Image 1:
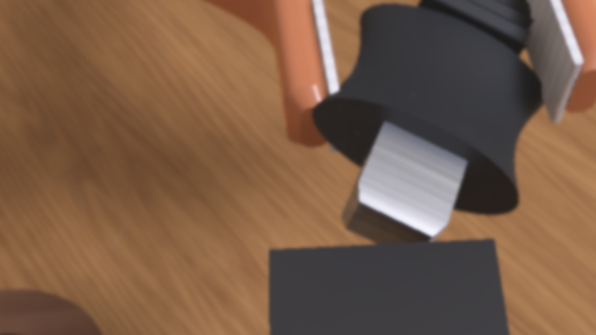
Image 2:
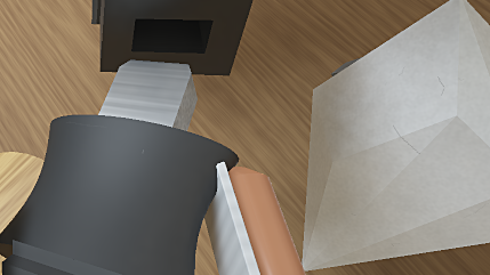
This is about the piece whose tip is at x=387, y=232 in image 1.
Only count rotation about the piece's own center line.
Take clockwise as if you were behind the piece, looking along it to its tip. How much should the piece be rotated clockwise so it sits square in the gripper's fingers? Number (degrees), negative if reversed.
21

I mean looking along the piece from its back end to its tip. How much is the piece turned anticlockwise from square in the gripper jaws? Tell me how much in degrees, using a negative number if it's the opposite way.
21
